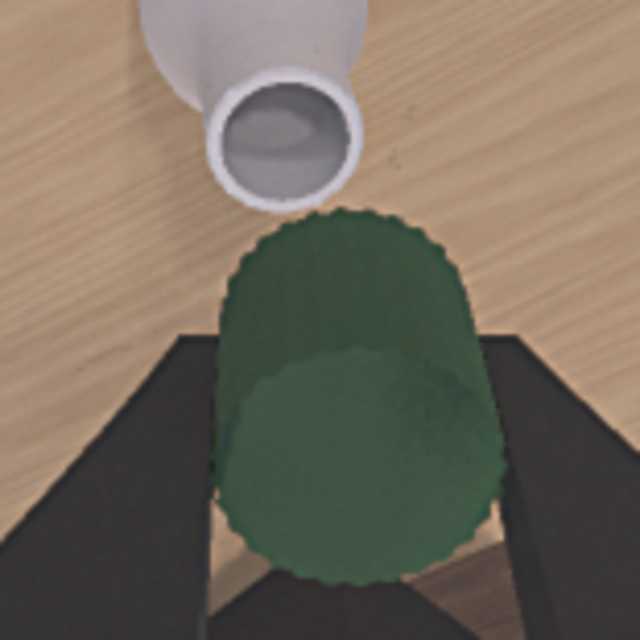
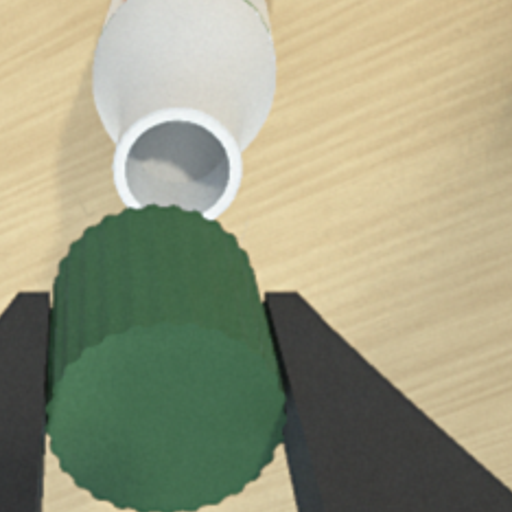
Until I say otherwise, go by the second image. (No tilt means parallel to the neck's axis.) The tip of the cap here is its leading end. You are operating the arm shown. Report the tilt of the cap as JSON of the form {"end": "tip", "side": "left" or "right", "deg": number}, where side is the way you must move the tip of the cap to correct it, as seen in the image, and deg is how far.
{"end": "tip", "side": "right", "deg": 5}

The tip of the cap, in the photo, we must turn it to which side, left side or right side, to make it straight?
right

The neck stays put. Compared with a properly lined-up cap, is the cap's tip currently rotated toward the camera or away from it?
The tip is rotated 3° toward the camera.

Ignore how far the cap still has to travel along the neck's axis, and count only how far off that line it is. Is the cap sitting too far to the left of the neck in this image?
Yes
